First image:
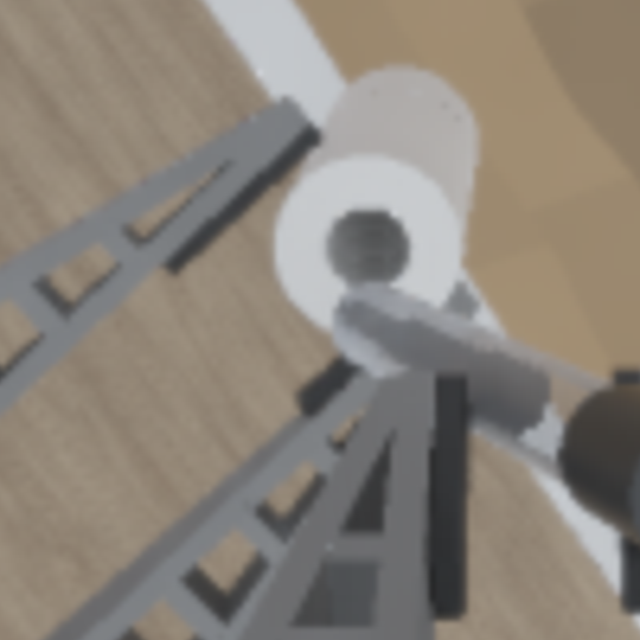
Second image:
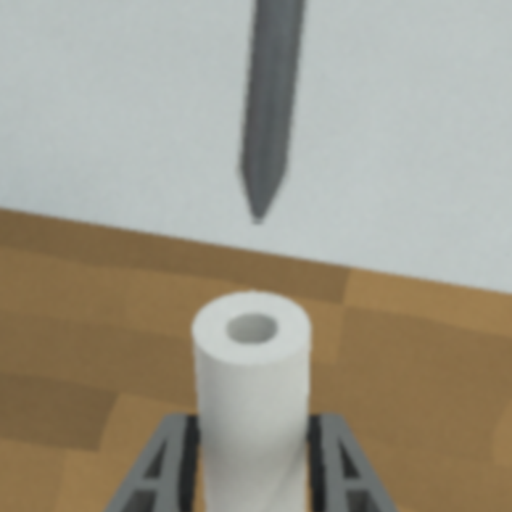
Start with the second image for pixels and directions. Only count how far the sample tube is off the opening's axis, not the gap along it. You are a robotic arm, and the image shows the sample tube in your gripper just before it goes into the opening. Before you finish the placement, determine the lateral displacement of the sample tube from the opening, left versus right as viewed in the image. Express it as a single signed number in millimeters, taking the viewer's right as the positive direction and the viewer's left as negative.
+1.3 mm
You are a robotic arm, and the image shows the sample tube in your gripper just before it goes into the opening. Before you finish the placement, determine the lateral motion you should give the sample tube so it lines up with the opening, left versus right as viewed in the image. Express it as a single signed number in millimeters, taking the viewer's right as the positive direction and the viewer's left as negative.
-1.3 mm
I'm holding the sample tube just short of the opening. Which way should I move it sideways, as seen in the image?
Left.
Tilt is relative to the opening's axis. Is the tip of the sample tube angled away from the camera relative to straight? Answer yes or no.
no
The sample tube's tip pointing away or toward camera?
toward
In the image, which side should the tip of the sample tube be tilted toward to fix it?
Right
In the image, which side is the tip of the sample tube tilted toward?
Left
